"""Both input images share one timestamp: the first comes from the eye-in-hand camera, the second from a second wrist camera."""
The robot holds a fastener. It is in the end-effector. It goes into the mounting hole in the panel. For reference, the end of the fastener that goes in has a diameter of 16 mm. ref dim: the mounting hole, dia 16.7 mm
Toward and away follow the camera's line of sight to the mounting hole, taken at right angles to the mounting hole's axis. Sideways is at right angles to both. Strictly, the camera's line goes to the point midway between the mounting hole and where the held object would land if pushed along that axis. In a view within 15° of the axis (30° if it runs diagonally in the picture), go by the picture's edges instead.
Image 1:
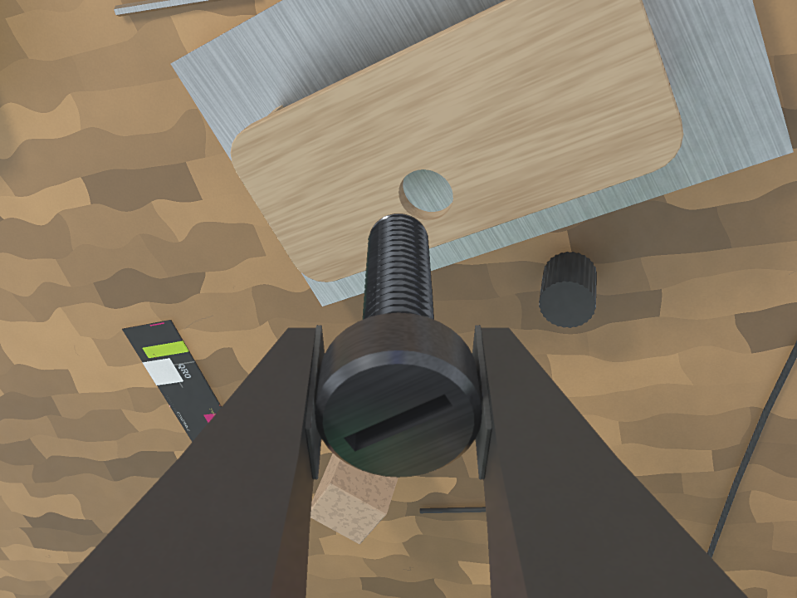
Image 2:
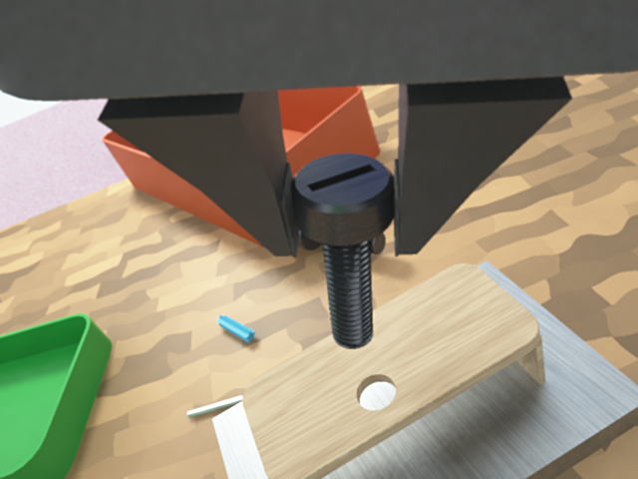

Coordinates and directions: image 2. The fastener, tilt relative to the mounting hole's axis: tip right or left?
left
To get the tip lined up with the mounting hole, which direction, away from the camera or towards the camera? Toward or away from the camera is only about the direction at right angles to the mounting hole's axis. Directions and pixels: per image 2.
towards
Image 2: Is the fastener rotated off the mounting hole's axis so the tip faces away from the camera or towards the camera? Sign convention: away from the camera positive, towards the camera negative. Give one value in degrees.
4
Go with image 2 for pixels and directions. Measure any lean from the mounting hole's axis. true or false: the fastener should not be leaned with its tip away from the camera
true
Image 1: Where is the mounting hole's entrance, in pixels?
[425, 195]
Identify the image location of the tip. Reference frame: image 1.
[398, 239]
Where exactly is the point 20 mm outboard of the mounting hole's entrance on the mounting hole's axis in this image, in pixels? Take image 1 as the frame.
[410, 226]
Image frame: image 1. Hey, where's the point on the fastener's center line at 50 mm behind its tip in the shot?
[398, 356]
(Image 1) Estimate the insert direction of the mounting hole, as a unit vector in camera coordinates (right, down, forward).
[0.23, -0.54, 0.81]
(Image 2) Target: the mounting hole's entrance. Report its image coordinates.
[375, 391]
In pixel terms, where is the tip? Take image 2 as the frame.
[352, 333]
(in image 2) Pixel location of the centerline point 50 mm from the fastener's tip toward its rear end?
[345, 230]
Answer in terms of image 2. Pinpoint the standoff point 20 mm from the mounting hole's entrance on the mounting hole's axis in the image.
[362, 363]
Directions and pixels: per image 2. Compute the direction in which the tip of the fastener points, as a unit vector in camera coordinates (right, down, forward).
[0.09, 0.77, 0.64]
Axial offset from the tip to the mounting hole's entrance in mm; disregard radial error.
34.1 mm
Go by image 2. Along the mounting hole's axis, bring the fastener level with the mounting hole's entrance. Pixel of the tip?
[375, 384]
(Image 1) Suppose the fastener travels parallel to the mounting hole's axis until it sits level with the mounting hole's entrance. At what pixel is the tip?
[425, 184]
